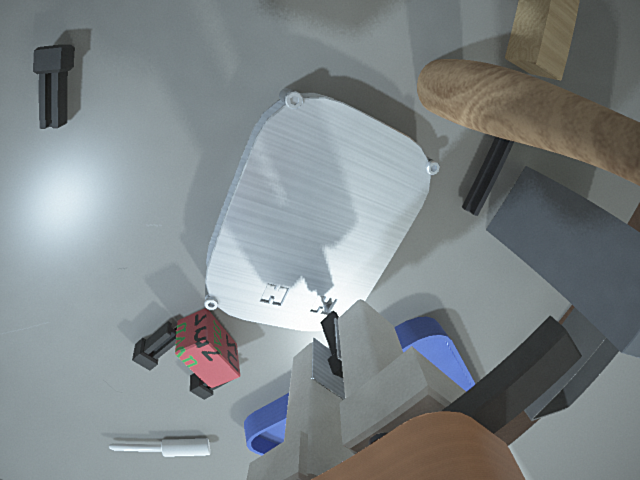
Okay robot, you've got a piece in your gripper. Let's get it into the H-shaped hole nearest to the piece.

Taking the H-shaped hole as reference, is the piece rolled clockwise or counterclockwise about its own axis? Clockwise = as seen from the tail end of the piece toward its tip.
clockwise

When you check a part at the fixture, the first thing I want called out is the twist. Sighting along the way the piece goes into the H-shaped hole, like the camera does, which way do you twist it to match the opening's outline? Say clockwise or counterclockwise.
counterclockwise

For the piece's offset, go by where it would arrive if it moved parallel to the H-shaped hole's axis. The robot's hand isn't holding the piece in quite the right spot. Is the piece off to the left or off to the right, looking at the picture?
It's off to the right.

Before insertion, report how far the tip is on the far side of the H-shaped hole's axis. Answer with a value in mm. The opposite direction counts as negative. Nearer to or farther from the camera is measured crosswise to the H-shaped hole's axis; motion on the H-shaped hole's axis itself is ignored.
1

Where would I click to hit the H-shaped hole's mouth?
[323, 305]

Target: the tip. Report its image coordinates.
[332, 318]

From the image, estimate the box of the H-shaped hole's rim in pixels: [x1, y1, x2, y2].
[310, 296, 337, 314]

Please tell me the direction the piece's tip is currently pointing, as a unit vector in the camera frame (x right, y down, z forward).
[-0.25, -0.51, 0.82]

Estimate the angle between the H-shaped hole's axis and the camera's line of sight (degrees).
44

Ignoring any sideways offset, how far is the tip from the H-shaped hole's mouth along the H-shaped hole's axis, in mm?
8 mm

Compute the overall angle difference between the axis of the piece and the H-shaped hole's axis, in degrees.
1
